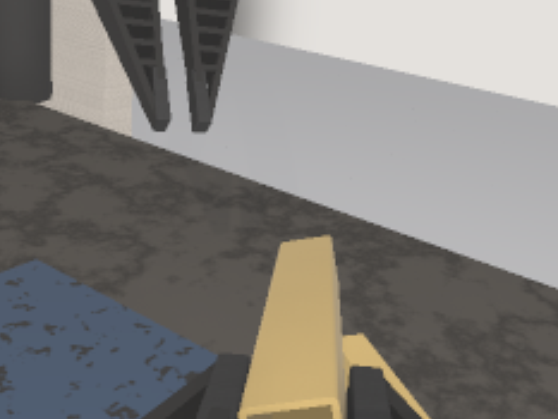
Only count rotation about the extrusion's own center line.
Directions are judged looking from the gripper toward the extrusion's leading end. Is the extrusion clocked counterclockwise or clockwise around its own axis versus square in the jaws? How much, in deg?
14° counterclockwise
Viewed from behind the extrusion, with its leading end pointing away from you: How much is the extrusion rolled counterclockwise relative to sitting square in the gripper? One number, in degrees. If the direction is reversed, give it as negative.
14
